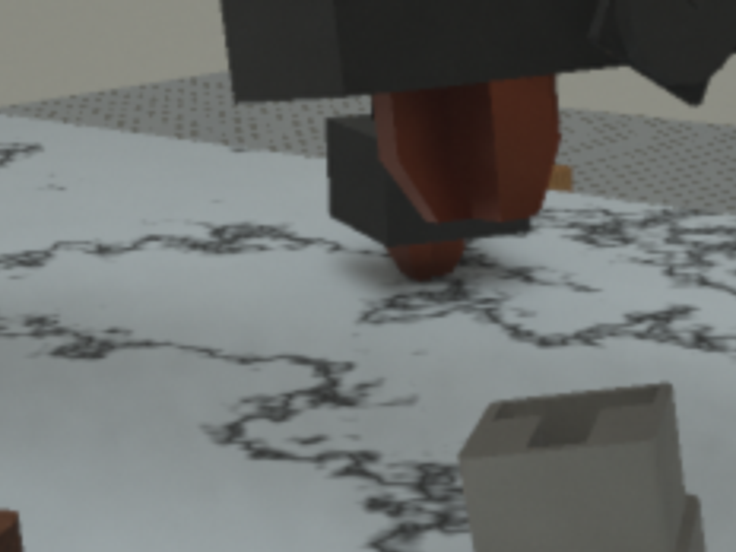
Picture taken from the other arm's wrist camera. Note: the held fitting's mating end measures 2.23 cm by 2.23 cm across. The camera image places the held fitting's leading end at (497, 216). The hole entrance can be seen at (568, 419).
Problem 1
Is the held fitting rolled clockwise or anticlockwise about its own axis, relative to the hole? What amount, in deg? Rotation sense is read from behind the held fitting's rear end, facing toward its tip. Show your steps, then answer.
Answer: Across its tip, its midline runs from (445, 224) to (549, 209)
Matched to the hole, that would run from (443, 221) to (553, 212)
So it's rolled about 33° anticlockwise
Answer: 33° anticlockwise
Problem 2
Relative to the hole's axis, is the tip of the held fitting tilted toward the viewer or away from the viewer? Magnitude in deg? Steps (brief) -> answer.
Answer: If it were straight, the held fitting would be seen about 80° from end-on
It's seen about 85° from end-on
Its rear end leans 85 - 80 = 5° away from the viewer, so its tip points toward the viewer
Answer: 5° toward
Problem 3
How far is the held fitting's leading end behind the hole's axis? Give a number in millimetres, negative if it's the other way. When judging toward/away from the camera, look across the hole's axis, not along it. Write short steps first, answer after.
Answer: Tip at (497, 216), hole at (568, 419)
Gap along the axis ≈ 29.8 mm
Pushed straight in, it lands at (532, 443)
Its miss has a component of 17.9 px toward the viewer
Scale that way ≈ 2.1 px/mm
Offset = 17.9 / 2.1 = 8.5 mm
Answer: -8.5
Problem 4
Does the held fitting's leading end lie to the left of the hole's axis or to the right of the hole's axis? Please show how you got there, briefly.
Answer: Tip at (497, 216), hole at (568, 419)
Gap along the axis ≈ 29.8 mm
Pushed straight in, it lands at (532, 443)
Its miss has a component of 38.7 px to the left
Scale that way ≈ 7.37 px/mm
Offset = 38.7 / 7.37 = 5.3 mm
Answer: left
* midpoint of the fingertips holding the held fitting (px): (485, 80)
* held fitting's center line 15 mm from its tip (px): (486, 91)
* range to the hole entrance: 25.3 cm
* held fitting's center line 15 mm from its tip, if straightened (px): (478, 92)
